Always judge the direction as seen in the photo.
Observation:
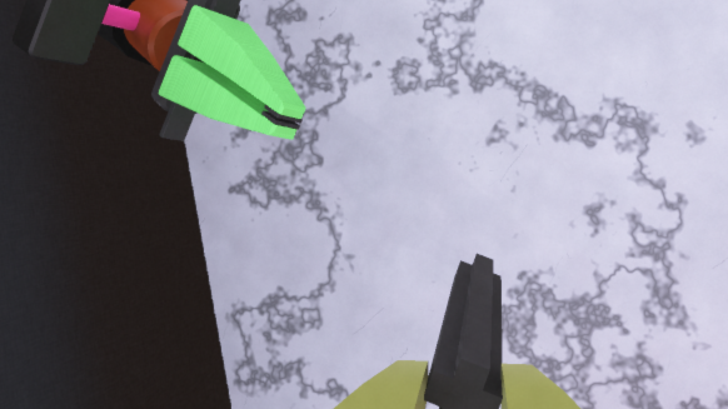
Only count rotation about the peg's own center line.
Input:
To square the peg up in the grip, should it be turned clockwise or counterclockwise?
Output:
Counterclockwise

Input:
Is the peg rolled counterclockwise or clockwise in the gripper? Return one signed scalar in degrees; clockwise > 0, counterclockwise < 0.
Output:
19
